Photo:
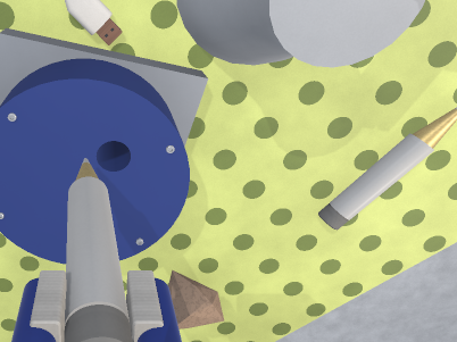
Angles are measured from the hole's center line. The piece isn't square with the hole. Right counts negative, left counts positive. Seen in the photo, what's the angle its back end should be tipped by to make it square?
4.5°
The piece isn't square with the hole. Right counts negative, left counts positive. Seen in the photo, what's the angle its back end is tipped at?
-4.5°
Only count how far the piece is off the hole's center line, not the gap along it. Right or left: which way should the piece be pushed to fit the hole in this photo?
It should be pushed to the right.
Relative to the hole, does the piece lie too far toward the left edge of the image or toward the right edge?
It lies too far toward the left edge.
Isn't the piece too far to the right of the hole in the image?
No
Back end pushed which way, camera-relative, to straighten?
Away from the camera.
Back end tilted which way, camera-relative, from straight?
Toward the camera.
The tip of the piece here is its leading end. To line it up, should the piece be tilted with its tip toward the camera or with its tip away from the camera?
Tilt it 3.5° with its tip toward the camera.
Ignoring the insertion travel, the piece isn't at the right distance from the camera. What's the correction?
Move it farther from the camera.
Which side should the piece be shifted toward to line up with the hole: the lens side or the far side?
the far side
